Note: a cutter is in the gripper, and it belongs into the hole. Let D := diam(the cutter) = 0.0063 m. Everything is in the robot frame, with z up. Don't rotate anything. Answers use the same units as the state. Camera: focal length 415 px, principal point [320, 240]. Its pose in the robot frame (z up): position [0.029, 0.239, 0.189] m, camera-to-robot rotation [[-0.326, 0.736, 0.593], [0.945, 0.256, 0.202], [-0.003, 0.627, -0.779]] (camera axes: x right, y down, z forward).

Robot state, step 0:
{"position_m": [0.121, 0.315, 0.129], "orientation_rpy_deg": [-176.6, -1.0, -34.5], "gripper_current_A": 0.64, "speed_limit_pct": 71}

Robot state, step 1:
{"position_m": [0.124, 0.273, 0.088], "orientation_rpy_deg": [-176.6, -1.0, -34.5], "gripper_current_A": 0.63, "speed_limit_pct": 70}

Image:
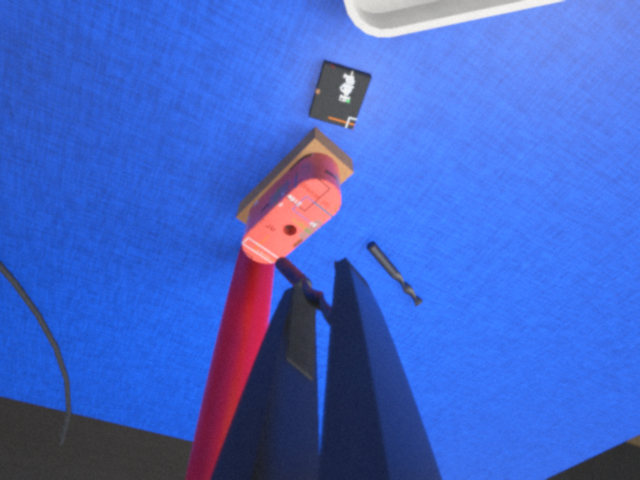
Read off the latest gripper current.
0.63 A

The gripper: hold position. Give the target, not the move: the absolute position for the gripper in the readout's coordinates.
[0.124, 0.273, 0.088]

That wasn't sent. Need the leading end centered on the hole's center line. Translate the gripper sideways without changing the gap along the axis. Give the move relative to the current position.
[-0.002, 0.002, 0.000]

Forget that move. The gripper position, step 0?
[0.121, 0.315, 0.129]
